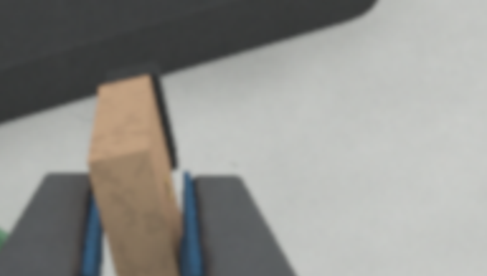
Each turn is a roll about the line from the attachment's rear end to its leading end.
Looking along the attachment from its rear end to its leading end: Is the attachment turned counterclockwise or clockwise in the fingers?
counterclockwise
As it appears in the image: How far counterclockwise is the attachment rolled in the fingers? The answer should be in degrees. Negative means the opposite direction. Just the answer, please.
+14
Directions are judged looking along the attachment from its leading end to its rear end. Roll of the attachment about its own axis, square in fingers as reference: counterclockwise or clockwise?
clockwise
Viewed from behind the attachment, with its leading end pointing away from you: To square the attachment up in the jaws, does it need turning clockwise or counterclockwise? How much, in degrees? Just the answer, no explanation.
14° clockwise
